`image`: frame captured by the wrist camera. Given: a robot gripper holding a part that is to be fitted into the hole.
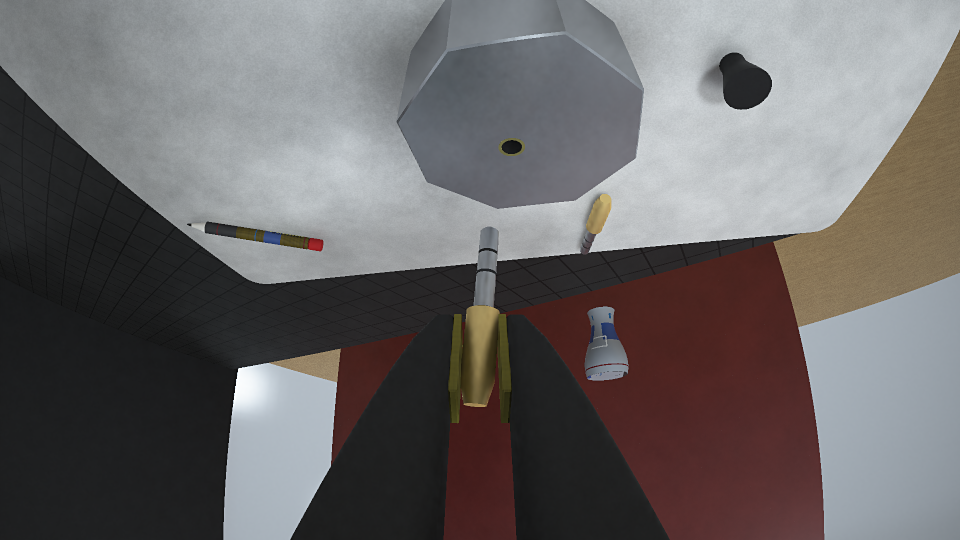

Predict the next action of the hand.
Tilt the part's back end 5° to the right, pivoting on its tip. Shift the part 8.4 mm to the right and 17.9 mm nearer to the camera. Then push it straight in.
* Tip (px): [490, 230]
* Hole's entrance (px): [511, 147]
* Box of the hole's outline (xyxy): [501, 140, 521, 154]
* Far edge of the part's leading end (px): [490, 233]
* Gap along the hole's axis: 21.6 mm
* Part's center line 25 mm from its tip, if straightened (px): [490, 297]
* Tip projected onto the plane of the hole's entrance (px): [489, 181]
